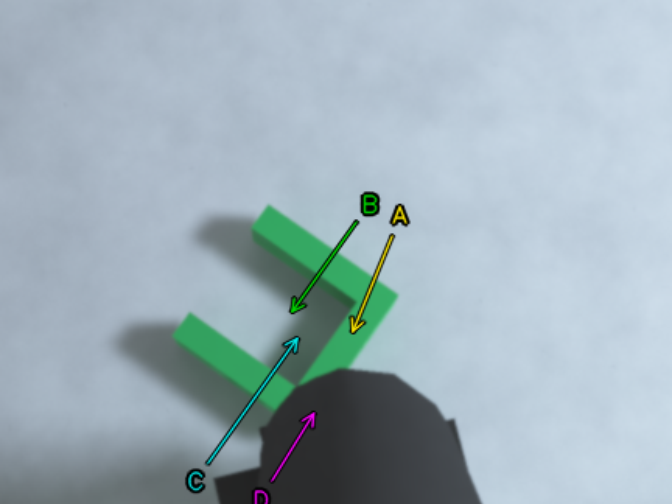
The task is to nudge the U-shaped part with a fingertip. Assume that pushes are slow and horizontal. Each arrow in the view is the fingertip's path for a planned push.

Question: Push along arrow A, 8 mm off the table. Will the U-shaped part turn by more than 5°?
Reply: Yes
